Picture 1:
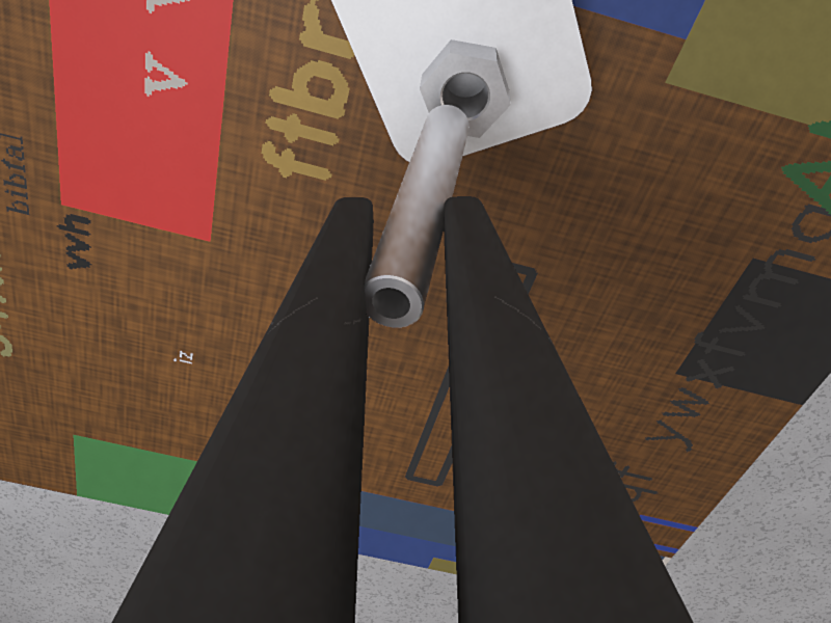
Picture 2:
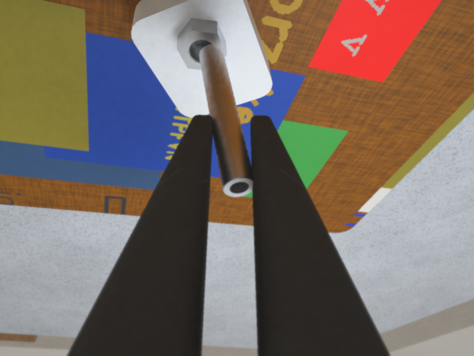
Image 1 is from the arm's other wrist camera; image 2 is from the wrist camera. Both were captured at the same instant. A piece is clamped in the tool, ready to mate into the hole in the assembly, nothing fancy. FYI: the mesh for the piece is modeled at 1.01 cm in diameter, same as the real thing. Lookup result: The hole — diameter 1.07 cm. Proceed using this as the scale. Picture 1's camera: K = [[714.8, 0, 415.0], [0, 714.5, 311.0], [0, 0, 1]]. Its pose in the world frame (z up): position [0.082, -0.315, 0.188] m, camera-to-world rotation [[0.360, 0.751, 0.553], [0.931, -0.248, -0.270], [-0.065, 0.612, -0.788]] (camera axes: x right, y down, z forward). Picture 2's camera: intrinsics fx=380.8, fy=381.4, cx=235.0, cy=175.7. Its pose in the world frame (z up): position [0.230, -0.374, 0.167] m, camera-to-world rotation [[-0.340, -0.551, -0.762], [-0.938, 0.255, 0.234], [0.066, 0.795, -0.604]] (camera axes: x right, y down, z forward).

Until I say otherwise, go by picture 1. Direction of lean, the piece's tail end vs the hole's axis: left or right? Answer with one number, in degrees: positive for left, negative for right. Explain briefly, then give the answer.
Leading end at (447, 126)
50 mm back along its center line: (409, 244)
If it were straight, that would be at (438, 245)
The difference has a component of 28.4 px left
At about 5.82 px/mm, that's 28.4 / 5.82 = 4.9 mm
Its tail end leans asin(4.9 / 50) = 6° that way, so its leading end points right
=> 6
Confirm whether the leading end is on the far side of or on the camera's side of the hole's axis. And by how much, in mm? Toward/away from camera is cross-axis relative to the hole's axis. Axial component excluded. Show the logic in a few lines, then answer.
Picture 1: leading end at (447, 126), hole at (465, 97)
Picture 2: leading end at (211, 55), hole at (202, 51)
Let g be the gap along the axis, d the offset away from picture 1's camera, and s the offset to the right in picture 1
s ≈ -3.8 mm
In picture 1 it looks 6.4 mm out along the axis: 0.36 g + 0.93 d + 0.03 s = 6.4
In picture 2 it looks 1.3 mm out along the axis: 0.57 g - 0.82 d + 0.01 s = 1.3
Solving: g = 8.0 mm, d = 3.9 mm
=> 3.9 mm to the far side
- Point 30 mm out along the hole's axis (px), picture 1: (463, 153)
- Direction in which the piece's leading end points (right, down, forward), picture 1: [0.16, -0.61, 0.78]
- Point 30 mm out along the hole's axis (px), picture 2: (203, 99)
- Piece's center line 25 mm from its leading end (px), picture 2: (220, 95)
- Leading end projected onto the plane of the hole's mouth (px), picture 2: (210, 43)
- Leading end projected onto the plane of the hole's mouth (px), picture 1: (448, 112)
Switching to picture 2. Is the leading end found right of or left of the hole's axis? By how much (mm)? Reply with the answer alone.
3.8 mm right
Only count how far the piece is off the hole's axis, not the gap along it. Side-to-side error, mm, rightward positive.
3.8 mm
